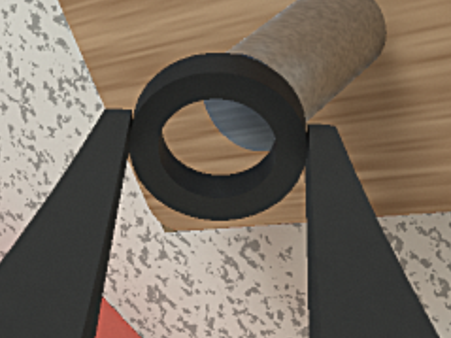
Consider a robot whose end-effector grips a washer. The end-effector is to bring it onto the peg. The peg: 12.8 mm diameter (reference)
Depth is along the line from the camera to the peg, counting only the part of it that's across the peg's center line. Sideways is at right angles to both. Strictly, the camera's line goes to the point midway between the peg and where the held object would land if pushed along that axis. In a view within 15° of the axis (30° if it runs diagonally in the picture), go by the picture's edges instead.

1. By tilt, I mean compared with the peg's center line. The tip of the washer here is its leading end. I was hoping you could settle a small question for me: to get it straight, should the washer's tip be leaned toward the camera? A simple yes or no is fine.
Yes

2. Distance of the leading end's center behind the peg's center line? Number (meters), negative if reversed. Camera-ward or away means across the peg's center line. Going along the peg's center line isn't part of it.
0.000

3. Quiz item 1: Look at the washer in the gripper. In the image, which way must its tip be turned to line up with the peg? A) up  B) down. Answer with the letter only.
B

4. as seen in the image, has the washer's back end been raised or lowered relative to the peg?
it's been lowered.
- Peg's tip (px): (247, 103)
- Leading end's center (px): (219, 127)
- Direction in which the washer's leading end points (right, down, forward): [0.08, -0.61, 0.79]
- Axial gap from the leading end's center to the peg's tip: 0.006 m
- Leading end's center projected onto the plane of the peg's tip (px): (247, 104)
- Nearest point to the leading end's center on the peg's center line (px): (218, 126)
